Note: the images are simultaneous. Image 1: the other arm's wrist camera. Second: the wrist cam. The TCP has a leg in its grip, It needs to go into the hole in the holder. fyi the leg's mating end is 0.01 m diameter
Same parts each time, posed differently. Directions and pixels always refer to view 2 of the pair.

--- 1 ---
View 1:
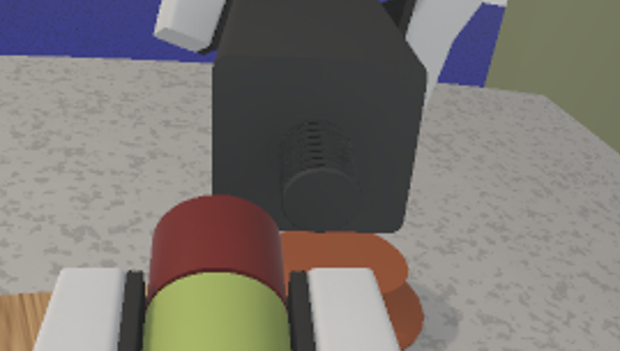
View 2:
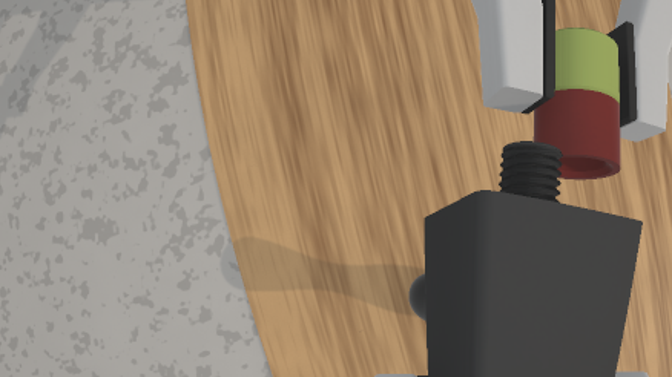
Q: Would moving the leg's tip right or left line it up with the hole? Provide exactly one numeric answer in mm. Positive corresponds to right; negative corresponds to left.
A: 7.6
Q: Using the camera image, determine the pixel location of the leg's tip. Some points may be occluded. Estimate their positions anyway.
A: (532, 150)
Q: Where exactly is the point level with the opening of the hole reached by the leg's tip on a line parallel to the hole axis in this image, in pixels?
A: (532, 146)
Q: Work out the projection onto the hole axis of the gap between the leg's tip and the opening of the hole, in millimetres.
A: 0.7 mm

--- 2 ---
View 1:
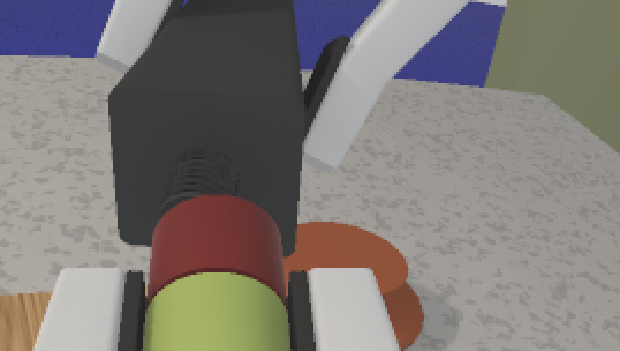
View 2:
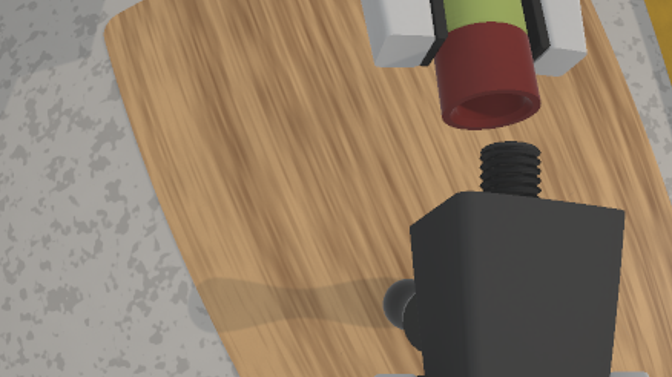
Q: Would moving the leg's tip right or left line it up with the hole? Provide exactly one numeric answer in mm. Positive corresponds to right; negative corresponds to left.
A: -1.9
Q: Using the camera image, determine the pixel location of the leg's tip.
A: (510, 150)
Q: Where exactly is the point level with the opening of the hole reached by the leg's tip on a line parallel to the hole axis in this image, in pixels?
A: (504, 116)
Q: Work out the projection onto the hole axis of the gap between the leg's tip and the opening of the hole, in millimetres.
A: 6.3 mm

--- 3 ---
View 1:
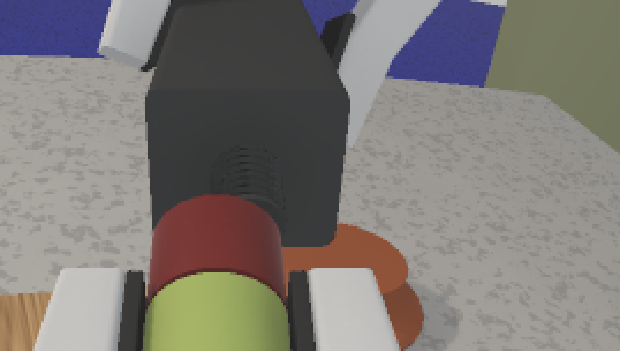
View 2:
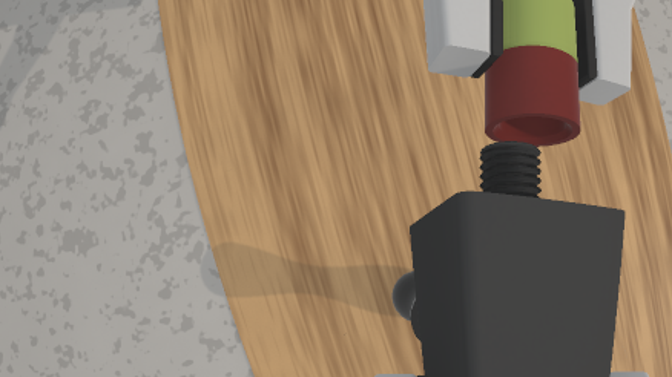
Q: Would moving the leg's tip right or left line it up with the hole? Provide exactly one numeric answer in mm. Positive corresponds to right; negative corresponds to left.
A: 3.7
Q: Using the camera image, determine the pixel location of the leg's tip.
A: (510, 150)
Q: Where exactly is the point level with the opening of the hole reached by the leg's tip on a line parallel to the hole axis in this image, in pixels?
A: (510, 128)
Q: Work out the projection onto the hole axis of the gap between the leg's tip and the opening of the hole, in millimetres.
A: 4.0 mm

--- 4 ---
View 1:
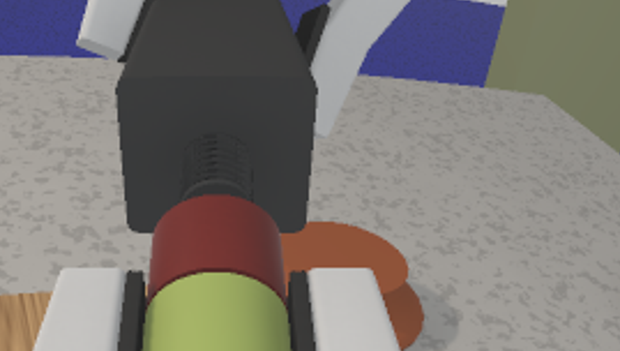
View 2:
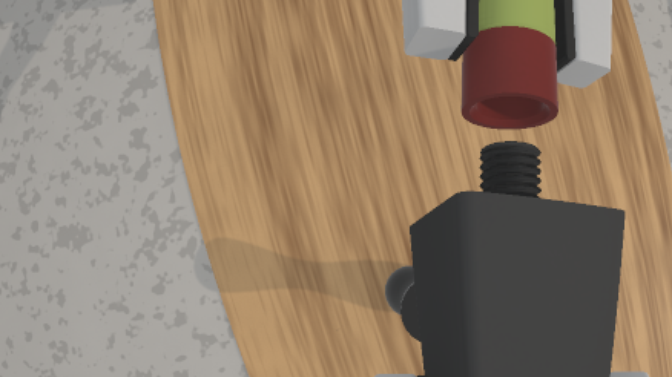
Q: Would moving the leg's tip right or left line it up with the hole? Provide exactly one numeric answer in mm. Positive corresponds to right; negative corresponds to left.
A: 0.0
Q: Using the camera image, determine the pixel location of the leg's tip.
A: (510, 150)
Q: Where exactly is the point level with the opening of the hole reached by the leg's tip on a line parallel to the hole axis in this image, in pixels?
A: (509, 112)
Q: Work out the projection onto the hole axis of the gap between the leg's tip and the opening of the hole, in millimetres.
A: 6.9 mm

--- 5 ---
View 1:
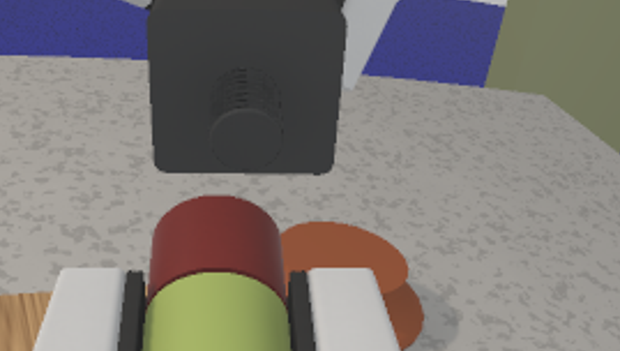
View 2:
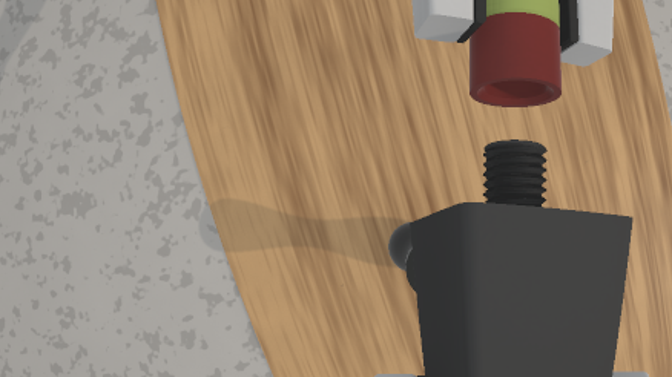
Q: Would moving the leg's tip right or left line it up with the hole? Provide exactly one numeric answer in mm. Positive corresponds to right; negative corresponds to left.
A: 0.2
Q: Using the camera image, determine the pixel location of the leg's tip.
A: (515, 147)
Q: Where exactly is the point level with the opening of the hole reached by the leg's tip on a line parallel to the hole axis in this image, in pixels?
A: (514, 76)
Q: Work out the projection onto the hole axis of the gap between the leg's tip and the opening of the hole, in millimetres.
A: 12.0 mm

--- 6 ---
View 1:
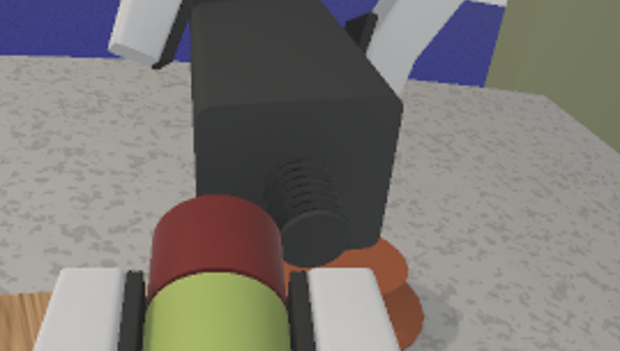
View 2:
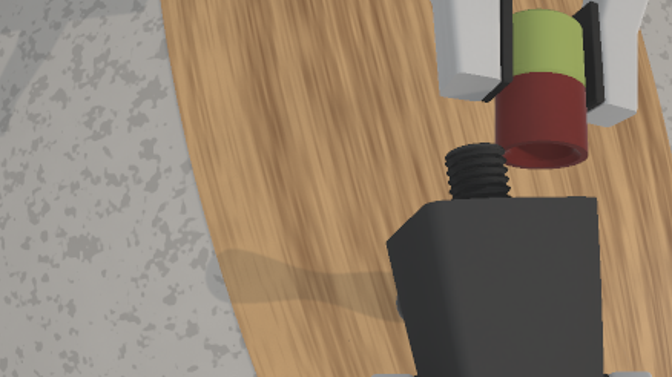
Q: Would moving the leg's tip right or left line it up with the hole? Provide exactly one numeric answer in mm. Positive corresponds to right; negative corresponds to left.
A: 11.1
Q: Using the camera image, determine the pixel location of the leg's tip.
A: (474, 152)
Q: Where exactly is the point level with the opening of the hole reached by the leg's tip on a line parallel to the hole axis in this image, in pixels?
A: (474, 146)
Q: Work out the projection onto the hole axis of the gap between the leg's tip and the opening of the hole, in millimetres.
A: 1.0 mm
